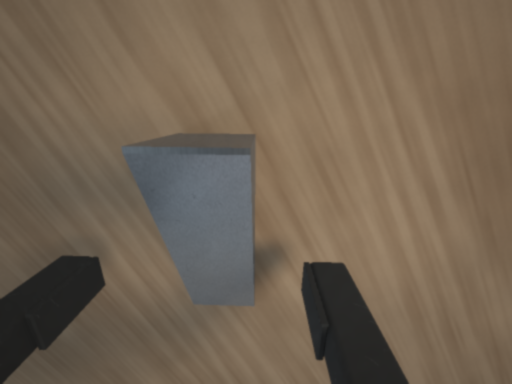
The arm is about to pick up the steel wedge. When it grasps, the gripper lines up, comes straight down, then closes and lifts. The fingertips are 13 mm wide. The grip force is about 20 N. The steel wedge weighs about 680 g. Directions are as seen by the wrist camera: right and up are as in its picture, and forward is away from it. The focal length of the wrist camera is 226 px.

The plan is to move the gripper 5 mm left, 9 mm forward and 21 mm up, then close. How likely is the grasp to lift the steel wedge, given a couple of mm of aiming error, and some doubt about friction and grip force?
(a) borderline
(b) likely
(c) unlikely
b
